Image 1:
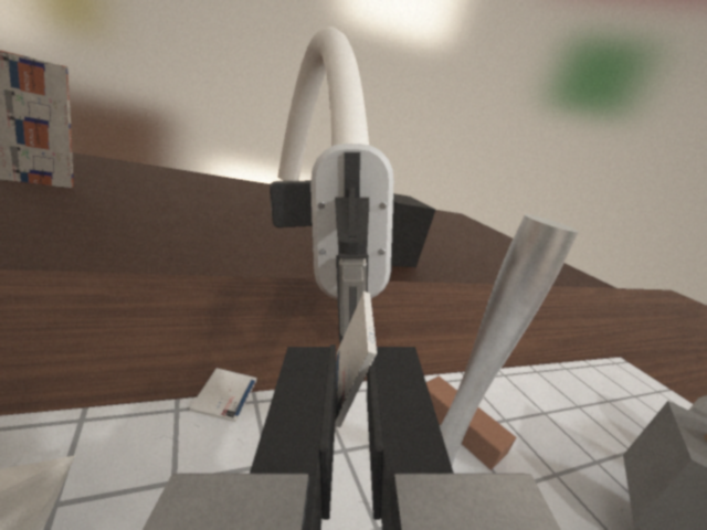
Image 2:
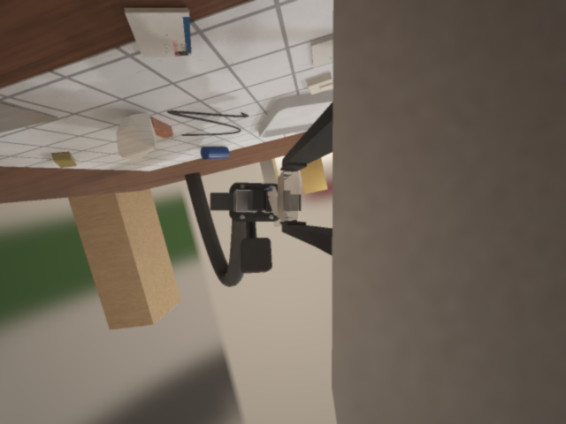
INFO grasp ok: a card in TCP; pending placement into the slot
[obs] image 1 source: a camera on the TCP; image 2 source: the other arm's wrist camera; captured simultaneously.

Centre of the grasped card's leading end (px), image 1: (353, 323)
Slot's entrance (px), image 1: (352, 318)
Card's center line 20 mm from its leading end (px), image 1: (353, 361)
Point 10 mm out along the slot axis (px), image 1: (353, 333)
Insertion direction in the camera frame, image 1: [0.00, -0.34, 0.94]
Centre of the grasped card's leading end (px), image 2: (279, 201)
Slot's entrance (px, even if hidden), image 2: (282, 197)
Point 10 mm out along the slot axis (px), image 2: (278, 197)
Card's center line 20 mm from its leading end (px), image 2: (273, 201)
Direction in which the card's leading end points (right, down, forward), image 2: [0.25, 0.04, -0.97]
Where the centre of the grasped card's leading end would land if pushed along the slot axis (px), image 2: (282, 201)
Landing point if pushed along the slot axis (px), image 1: (352, 310)
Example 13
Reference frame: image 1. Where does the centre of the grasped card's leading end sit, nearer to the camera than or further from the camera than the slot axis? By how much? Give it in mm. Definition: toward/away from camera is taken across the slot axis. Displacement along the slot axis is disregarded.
Nearer, 3.2 mm
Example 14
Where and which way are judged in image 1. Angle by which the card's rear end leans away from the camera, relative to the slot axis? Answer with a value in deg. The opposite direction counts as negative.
1
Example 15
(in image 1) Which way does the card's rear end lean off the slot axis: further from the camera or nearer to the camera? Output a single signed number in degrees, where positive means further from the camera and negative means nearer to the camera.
1
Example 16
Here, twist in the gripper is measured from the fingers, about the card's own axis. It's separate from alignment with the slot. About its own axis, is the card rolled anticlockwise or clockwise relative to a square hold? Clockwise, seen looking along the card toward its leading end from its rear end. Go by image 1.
Clockwise
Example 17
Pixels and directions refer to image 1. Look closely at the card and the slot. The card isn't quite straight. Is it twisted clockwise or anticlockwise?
clockwise
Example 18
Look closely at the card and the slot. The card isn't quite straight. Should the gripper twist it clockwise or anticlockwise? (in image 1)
anticlockwise
